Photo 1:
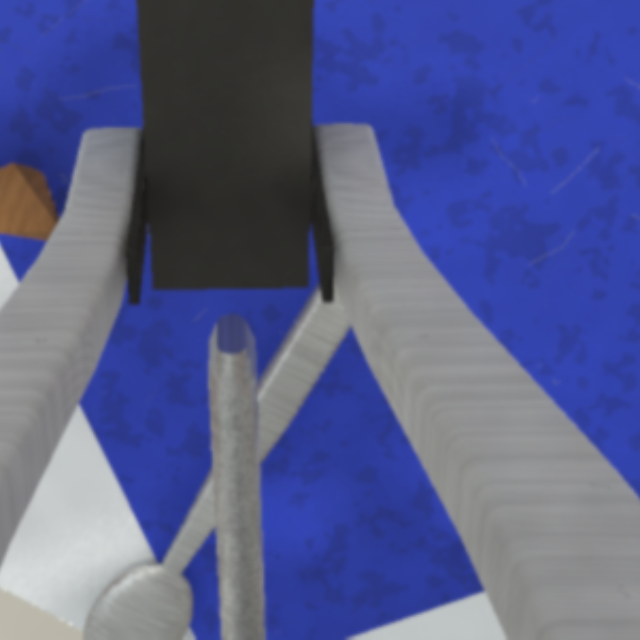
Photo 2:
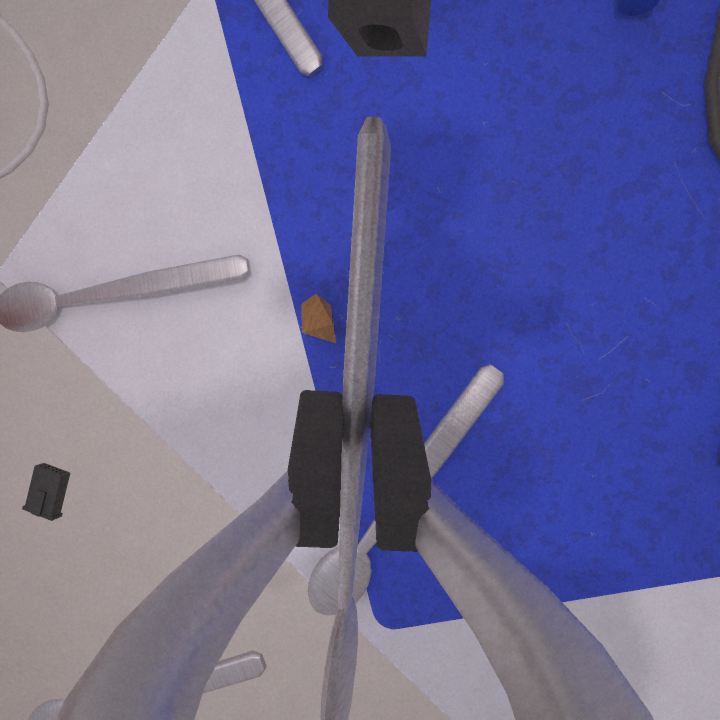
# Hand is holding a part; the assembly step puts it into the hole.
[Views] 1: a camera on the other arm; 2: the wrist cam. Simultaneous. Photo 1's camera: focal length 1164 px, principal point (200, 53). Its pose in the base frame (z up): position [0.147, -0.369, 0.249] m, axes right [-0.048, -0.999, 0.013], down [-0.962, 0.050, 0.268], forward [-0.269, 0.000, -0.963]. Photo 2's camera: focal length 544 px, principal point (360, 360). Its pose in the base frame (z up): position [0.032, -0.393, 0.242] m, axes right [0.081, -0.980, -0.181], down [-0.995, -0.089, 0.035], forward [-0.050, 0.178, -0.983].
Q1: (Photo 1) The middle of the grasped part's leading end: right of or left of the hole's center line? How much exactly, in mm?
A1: 0.0 mm

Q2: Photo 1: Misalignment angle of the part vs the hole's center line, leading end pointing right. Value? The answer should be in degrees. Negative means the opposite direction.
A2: -1

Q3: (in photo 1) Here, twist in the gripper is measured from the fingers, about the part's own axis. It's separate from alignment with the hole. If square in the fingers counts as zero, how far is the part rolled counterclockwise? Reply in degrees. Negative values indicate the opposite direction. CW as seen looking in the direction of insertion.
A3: 15

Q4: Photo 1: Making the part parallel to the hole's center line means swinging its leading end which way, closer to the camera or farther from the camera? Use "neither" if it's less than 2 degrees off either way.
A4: closer
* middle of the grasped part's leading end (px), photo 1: (231, 333)
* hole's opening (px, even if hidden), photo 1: (229, 222)
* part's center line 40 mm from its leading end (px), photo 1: (242, 589)
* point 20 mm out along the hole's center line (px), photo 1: (231, 359)
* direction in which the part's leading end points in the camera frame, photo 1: [-0.05, -0.93, -0.36]
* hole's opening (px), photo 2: (381, 38)
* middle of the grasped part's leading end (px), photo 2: (376, 122)
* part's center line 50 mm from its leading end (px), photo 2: (361, 351)
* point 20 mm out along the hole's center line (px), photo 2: (374, 140)
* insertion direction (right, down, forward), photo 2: [0.06, -0.97, -0.24]
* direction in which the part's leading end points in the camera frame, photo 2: [0.06, -0.99, -0.15]
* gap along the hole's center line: 16.2 mm
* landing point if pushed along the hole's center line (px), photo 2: (381, 38)
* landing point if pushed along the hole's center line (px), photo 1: (229, 220)

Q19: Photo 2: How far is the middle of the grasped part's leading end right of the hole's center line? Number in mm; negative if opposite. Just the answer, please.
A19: 0.1
